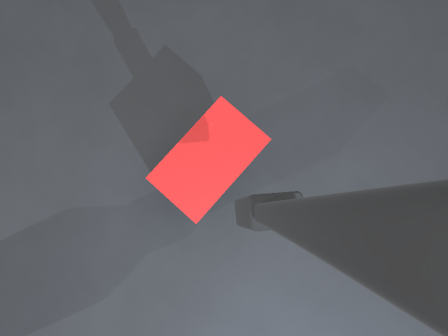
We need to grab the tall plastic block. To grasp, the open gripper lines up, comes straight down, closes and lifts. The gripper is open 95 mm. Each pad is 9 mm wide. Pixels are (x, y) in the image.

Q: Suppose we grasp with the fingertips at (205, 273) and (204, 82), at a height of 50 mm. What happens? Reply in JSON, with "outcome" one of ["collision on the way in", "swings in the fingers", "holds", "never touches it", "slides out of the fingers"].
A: {"outcome": "holds"}
